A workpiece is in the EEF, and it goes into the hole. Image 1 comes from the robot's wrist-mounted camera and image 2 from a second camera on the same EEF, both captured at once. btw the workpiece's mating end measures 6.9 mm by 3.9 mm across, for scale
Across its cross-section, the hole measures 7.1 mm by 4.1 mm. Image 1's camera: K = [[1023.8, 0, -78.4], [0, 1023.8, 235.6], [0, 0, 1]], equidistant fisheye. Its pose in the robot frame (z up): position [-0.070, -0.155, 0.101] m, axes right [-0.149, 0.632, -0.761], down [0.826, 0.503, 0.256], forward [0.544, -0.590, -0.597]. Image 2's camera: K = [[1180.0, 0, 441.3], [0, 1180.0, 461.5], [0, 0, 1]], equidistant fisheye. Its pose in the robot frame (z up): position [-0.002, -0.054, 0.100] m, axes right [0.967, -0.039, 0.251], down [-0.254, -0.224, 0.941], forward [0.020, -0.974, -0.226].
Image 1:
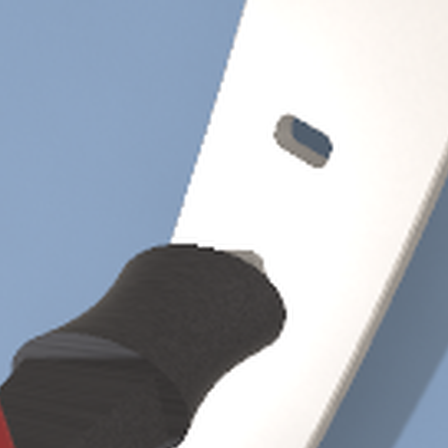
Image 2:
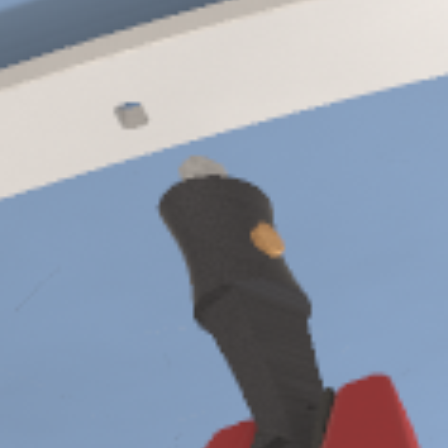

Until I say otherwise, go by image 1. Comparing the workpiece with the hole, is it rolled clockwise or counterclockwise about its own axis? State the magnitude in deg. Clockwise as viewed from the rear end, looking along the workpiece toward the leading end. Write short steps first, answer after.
Across its leading end, its midline runs from [232, 248] to [240, 283]
Matched to the hole, that would run from [240, 250] to [231, 281]
So it's rolled about 29° counterclockwise
Answer: 29 degrees counterclockwise
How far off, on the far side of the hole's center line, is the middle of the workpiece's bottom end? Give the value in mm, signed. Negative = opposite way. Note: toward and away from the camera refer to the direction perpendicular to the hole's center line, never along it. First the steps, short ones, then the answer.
Image 1: leading end at [236, 266], hole at [302, 141]
Image 2: leading end at [201, 168], hole at [131, 115]
Let g be the gap along the axis, d the offset away from image 1's camera, and s the offset downward in image 1
s ≈ 8.7 mm
In image 1 it looks 10.4 mm out along the axis: 0.52 g + 0.85 d - 0.06 s = 10.4
In image 2 it looks 8.6 mm out along the axis: 0.84 g + 0.26 d - 0.47 s = 8.6
Solving: g = 13.7 mm, d = 4.5 mm
Answer: 4.5
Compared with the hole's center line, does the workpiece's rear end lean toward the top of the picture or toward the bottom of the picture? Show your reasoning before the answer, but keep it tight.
Leading end at [236, 266]
30 mm back along its center line: [48, 438]
If it were straight, that would be at [20, 373]
The difference has a component of 71.0 px toward the bottom of the picture
At about 12.78 px/mm, that's 71.0 / 12.78 = 5.6 mm
Its rear end leans asin(5.6 / 30) = 11° that way, so its leading end points toward the top of the picture
Answer: down
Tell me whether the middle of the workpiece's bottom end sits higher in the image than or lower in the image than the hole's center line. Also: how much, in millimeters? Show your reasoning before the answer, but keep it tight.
Leading end at [236, 266], hole at [302, 141]
Gap along the axis ≈ 13.8 mm
Pushed straight in, it lands at [305, 230]
Its miss has a component of 82.2 px toward the bottom of the picture
Scale that way ≈ 9.45 px/mm
Offset = 82.2 / 9.45 = 8.7 mm
Answer: 8.7 mm lower
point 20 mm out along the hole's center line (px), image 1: [195, 182]
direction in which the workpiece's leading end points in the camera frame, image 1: [0.68, -0.43, 0.59]
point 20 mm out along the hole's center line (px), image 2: [152, 238]
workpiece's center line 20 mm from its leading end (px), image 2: [245, 287]
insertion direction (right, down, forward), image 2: [-0.25, -0.94, 0.23]
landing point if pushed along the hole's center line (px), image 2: [185, 84]
